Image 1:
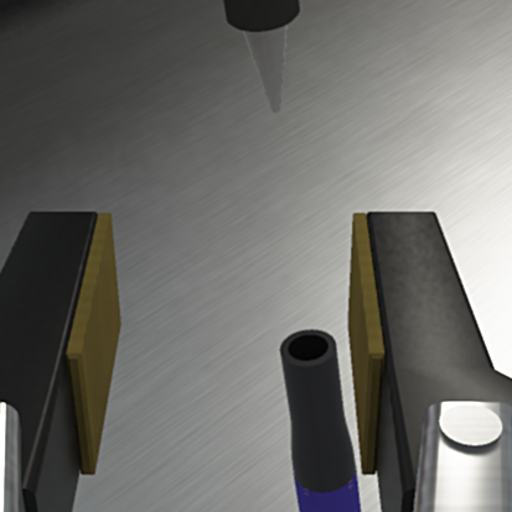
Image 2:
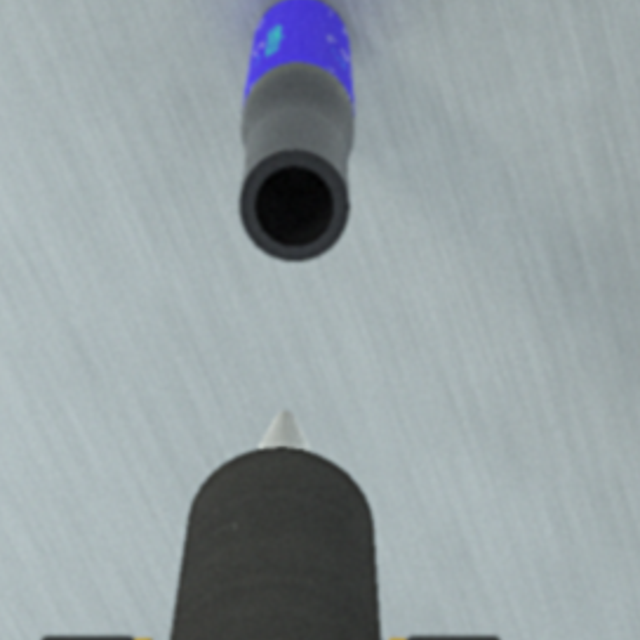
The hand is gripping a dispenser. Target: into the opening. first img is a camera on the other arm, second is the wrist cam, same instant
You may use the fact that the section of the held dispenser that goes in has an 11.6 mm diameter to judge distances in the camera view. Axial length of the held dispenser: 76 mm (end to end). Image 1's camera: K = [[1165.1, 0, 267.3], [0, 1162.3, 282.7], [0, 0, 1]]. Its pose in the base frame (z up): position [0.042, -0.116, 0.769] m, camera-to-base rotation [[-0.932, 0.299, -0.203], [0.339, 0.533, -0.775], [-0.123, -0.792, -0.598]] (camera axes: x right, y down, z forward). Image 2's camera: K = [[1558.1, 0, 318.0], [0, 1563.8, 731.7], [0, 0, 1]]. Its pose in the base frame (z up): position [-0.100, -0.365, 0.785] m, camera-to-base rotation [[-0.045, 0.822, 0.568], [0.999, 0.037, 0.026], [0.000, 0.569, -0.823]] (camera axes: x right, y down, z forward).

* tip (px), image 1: [276, 110]
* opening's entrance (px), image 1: [308, 347]
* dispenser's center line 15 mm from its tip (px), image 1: [268, 55]
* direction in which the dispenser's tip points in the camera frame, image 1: [0.12, 0.79, 0.60]
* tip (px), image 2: [285, 421]
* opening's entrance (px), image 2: [294, 207]
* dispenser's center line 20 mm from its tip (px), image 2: [281, 504]
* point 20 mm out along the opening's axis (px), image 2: [292, 249]
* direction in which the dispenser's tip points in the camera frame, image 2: [0.00, -0.57, 0.82]
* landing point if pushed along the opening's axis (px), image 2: [294, 206]
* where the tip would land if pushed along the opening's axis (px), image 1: [308, 347]
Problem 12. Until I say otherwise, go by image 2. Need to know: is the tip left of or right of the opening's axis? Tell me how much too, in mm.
0.1 mm right
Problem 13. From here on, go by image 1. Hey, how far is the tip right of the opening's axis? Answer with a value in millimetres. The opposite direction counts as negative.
0.1
